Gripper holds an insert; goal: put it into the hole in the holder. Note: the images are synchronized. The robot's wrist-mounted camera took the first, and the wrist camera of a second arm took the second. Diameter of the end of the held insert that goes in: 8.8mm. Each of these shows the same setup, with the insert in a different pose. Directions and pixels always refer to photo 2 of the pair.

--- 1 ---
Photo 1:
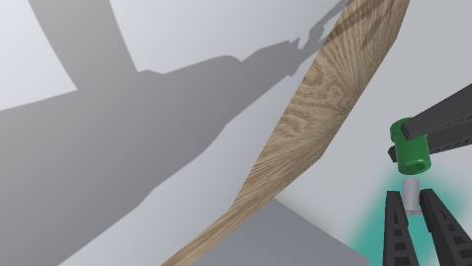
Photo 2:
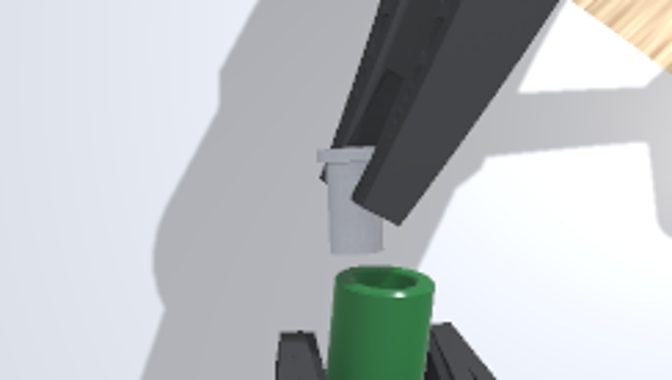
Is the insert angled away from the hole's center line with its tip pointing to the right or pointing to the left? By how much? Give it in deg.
Right, 7°

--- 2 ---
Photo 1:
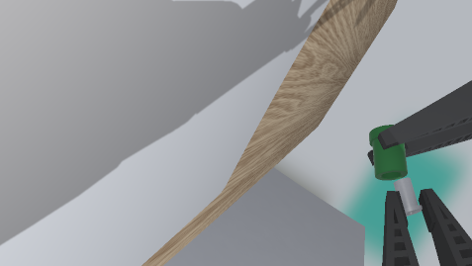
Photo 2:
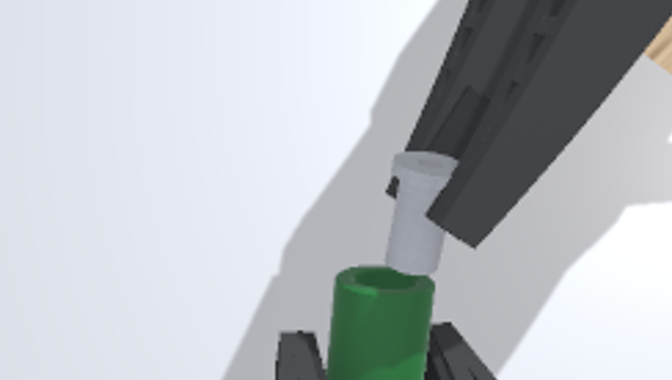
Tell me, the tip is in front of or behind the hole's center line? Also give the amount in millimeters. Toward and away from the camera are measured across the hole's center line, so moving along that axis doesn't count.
In front, 3.2 mm
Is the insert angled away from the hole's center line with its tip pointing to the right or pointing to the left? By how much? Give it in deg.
Left, 6°

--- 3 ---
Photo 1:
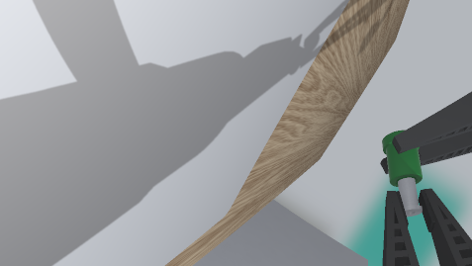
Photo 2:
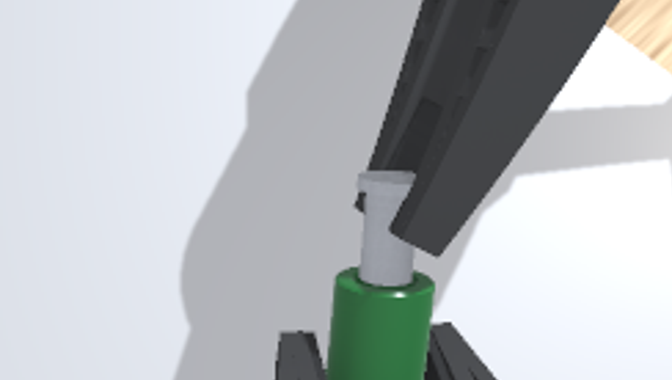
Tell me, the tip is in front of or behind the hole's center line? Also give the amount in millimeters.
0.0 mm
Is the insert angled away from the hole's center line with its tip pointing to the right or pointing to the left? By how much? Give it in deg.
0°

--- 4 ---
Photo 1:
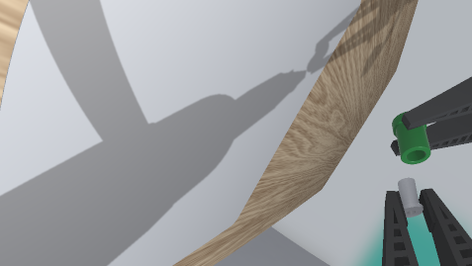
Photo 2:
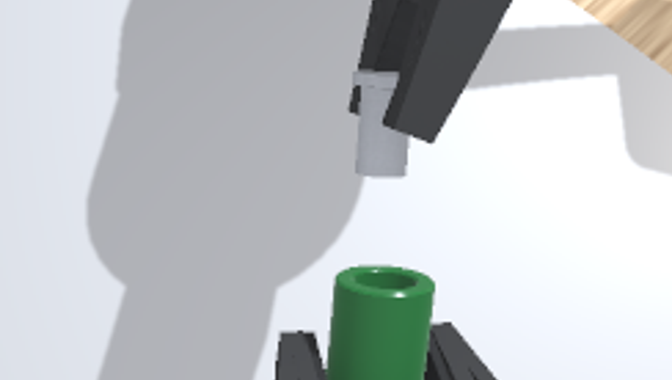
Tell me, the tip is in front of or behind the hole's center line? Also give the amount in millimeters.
Behind, 8.0 mm
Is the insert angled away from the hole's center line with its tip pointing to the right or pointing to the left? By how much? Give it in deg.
Left, 1°
